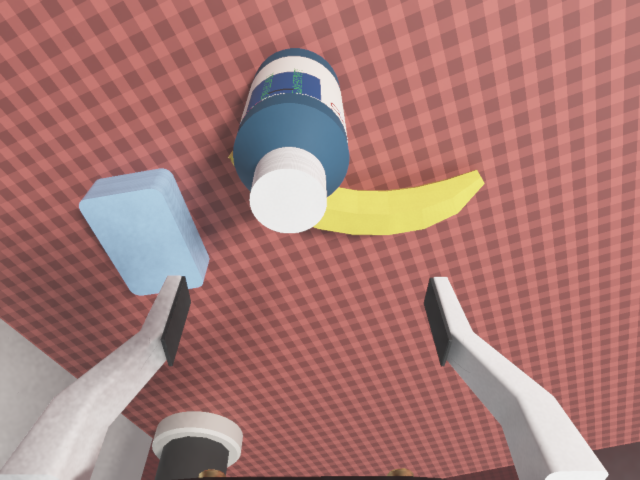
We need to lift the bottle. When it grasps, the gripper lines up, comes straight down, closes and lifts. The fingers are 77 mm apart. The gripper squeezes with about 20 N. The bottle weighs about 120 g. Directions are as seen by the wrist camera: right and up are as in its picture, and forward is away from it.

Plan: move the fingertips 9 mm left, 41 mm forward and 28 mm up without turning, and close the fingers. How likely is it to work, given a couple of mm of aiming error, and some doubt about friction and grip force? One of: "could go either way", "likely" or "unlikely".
unlikely
